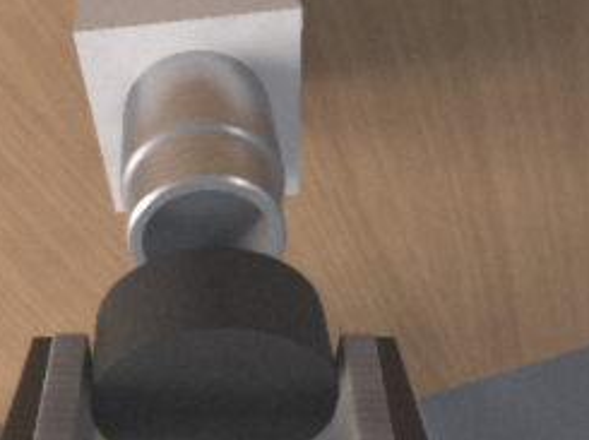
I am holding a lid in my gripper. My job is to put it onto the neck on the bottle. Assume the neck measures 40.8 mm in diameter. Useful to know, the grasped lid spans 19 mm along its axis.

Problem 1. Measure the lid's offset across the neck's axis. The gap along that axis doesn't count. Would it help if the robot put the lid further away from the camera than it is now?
Yes
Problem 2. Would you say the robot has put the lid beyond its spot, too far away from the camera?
No
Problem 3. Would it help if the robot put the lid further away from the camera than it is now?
Yes
